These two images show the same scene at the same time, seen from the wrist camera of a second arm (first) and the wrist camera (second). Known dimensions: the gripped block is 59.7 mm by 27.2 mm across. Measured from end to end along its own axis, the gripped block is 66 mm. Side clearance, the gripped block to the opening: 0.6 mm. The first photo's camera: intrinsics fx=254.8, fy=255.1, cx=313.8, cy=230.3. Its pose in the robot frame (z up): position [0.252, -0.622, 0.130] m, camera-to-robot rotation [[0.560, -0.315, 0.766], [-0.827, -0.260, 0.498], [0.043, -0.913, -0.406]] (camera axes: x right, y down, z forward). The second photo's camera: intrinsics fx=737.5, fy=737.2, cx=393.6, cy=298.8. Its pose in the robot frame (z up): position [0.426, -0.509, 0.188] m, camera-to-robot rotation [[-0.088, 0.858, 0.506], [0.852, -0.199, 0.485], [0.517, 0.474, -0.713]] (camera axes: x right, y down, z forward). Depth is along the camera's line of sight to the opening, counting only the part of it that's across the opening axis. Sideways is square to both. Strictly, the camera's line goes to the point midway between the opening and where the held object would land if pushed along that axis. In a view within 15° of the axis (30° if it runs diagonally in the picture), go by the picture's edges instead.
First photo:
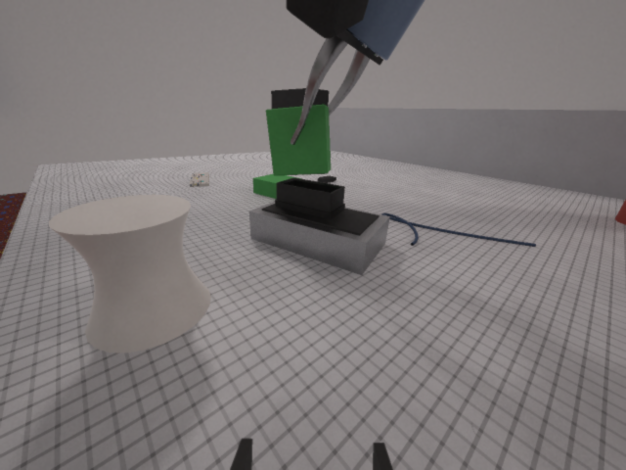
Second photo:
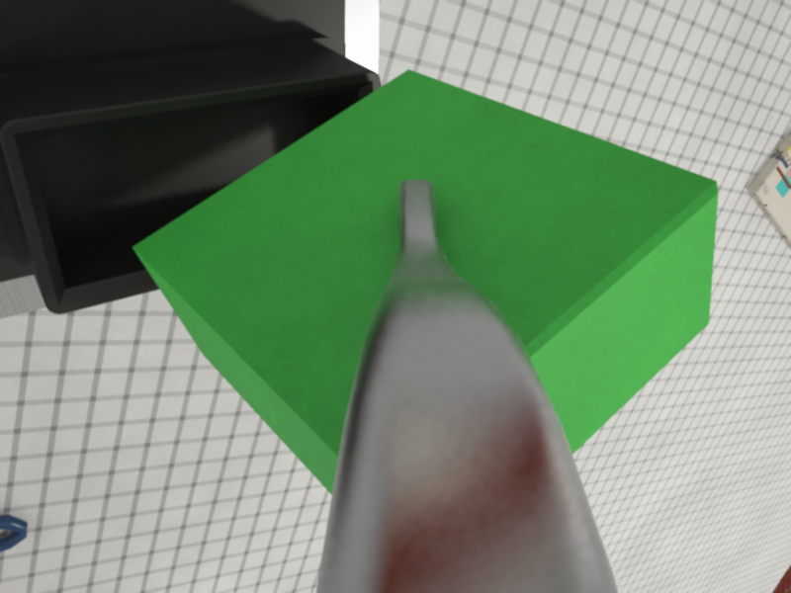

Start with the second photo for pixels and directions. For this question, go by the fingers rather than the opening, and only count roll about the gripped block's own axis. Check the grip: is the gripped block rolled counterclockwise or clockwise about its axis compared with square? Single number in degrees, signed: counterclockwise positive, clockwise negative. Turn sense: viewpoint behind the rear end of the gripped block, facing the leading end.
18.0
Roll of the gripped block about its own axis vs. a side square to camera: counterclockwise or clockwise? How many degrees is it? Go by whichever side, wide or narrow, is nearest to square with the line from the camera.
27.6° clockwise
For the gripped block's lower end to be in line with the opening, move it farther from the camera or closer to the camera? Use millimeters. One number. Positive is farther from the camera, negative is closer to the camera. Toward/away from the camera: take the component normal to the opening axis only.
-9.1
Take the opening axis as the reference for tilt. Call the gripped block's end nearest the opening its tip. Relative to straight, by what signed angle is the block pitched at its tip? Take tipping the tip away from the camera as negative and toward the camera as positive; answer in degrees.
+3.8°
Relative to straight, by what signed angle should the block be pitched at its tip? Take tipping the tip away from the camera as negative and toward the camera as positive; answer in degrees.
-3.8°
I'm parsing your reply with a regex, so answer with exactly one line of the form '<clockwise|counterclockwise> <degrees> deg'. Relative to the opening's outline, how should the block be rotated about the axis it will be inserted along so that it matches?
clockwise 19.6 deg
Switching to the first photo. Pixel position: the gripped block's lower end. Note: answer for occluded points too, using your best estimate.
[302, 173]
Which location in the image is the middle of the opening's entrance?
[310, 184]
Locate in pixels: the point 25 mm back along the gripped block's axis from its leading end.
[301, 149]
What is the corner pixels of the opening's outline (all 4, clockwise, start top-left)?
[280, 182], [294, 178], [341, 186], [329, 192]
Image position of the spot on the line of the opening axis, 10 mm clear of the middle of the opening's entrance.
[310, 175]
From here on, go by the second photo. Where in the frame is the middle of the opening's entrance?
[222, 188]
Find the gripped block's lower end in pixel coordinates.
[303, 210]
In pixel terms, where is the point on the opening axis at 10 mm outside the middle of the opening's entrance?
[241, 209]
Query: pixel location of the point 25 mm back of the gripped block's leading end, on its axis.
[384, 263]
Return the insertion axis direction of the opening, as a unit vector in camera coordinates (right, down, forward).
[-0.52, -0.47, 0.71]
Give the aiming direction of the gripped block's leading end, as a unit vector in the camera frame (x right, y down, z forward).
[-0.61, -0.43, 0.66]
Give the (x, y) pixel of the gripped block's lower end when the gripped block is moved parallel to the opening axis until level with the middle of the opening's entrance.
[280, 189]
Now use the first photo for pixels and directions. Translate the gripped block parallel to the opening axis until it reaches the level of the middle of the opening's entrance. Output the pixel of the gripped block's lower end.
[302, 182]
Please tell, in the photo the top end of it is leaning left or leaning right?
left
